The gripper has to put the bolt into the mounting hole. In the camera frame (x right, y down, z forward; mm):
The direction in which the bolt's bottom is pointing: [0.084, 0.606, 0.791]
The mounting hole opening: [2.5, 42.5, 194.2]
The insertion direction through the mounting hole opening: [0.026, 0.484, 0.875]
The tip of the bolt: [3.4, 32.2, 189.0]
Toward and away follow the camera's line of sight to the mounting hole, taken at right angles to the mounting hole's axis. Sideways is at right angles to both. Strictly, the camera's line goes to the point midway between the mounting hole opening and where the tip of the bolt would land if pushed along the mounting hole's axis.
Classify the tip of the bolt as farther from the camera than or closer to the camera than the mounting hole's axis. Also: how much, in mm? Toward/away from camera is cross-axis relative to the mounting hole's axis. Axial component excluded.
6 mm farther

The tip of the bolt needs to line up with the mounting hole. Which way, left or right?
left

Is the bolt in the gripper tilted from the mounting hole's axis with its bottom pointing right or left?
right

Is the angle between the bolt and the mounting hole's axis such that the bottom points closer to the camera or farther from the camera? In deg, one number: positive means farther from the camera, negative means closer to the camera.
-9
